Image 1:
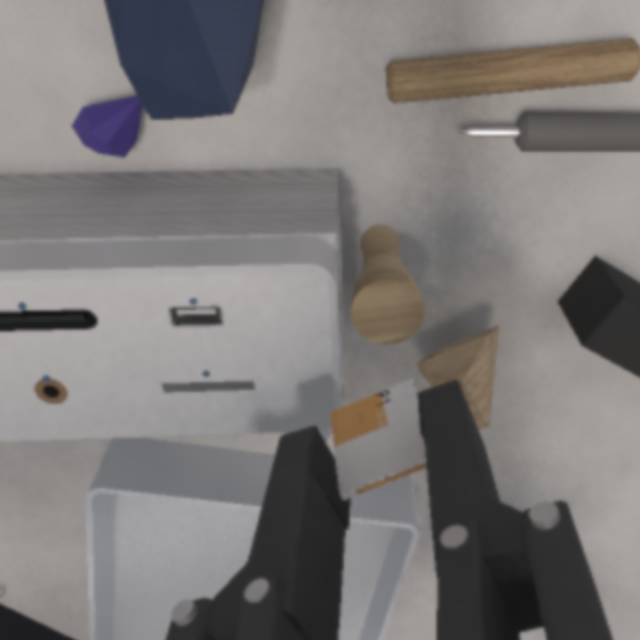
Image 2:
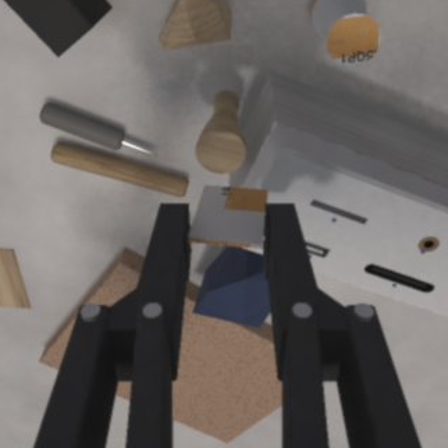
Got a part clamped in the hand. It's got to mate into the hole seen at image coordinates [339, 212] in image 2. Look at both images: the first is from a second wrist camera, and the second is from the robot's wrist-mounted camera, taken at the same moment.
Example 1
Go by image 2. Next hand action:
Swing the part's back end 5° right and 2° away from the camera, pivoting on its leading end. Twist it 22° clockwise, as seen from its back end. Shift the part 39 mm right and 22 mm away from the camera. Then slide it straight in.
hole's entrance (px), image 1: [208, 386]
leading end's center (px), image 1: [372, 397]
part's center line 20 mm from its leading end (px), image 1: [383, 445]
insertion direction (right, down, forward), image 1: [-0.05, -0.56, 0.83]
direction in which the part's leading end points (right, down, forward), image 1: [-0.14, -0.54, 0.83]
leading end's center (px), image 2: [236, 189]
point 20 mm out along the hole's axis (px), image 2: [347, 244]
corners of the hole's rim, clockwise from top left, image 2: [313, 199], [368, 219], [364, 224], [309, 204]
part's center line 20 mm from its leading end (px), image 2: [229, 221]
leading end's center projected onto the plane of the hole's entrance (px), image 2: [236, 176]
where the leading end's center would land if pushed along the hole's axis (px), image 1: [371, 379]
